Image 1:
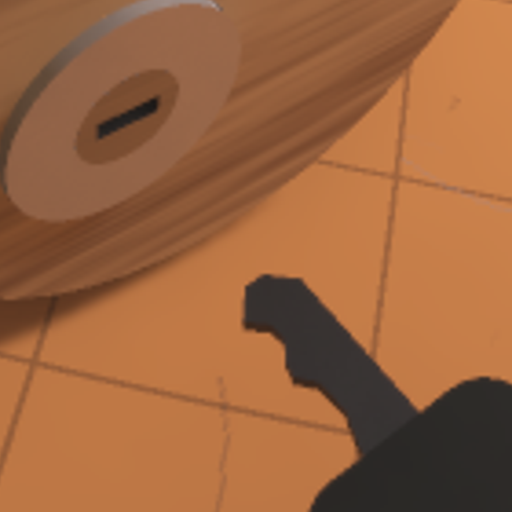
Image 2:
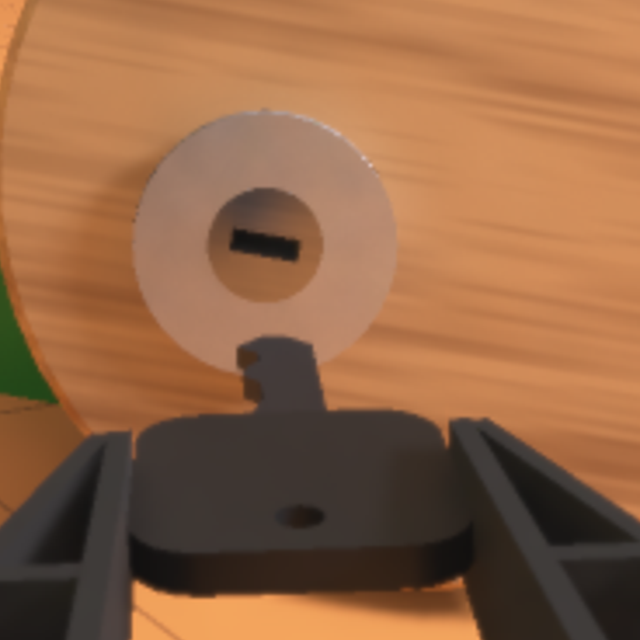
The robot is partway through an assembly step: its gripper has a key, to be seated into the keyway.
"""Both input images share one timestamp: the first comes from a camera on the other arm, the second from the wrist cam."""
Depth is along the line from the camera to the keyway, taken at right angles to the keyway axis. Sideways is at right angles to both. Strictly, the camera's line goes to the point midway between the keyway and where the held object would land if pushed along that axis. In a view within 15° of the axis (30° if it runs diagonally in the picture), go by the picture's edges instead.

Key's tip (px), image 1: (254, 285)
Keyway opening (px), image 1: (127, 117)
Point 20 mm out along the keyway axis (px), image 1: (236, 241)
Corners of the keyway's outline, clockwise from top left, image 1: (96, 124), (159, 94), (157, 110), (96, 140)
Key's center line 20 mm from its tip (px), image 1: (374, 423)
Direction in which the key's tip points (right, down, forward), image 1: [-0.54, -0.62, 0.57]
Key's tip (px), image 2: (272, 346)
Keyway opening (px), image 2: (265, 245)
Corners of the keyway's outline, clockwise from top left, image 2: (232, 227), (301, 240), (297, 262), (228, 250)
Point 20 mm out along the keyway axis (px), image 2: (273, 295)
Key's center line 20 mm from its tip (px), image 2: (283, 419)
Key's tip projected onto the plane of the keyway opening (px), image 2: (262, 281)
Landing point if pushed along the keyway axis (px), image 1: (129, 140)
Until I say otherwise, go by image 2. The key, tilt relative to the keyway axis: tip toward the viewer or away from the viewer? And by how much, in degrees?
0 degrees
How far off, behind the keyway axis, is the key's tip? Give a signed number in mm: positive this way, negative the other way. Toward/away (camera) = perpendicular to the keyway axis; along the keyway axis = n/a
4
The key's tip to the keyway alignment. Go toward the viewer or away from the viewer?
Toward
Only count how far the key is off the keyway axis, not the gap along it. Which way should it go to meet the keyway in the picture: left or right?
Right
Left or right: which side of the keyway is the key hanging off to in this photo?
left
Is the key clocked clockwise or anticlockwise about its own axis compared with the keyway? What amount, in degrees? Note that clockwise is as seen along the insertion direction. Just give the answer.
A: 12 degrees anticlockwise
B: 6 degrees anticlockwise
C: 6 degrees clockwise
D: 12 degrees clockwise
A
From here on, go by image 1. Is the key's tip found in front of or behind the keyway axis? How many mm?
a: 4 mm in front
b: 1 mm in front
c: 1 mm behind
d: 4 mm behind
d
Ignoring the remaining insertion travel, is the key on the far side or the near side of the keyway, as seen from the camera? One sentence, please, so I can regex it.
It is on the far side.
